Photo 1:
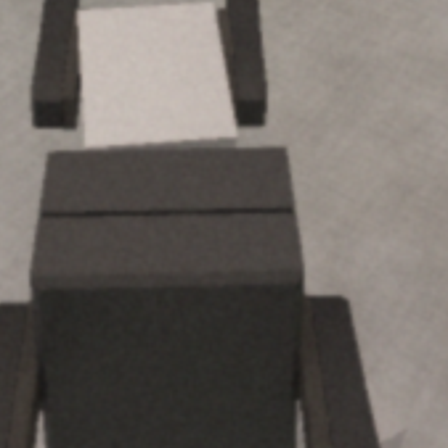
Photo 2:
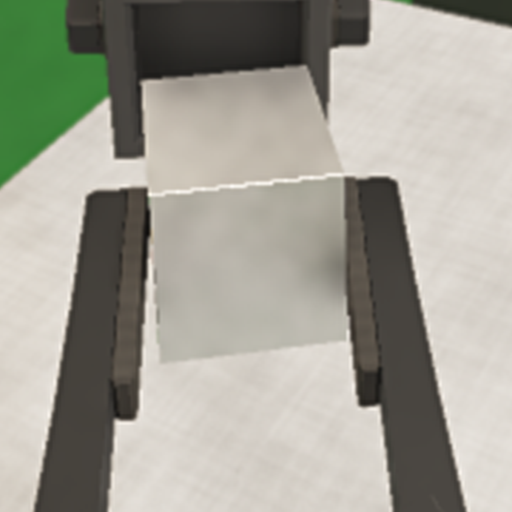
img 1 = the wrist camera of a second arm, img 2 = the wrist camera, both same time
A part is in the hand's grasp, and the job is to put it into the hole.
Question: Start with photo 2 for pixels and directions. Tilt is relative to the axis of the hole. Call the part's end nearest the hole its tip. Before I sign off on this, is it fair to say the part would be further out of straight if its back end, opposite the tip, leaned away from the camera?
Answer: No

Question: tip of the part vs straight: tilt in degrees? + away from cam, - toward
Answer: +14°

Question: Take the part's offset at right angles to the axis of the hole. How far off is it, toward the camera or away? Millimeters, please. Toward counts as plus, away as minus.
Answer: -1.8 mm

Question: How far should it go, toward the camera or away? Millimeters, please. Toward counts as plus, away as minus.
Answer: +1.8 mm

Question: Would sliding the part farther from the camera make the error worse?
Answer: Yes

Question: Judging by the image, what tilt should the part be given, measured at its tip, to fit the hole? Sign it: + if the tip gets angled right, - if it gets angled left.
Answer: 5°

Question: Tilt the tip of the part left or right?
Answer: Right

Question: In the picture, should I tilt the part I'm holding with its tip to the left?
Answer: No

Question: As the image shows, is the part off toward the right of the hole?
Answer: Yes

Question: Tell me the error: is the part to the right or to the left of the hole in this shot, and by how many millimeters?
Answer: To the right, 1.2 millimeters

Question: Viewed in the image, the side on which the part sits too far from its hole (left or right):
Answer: Right
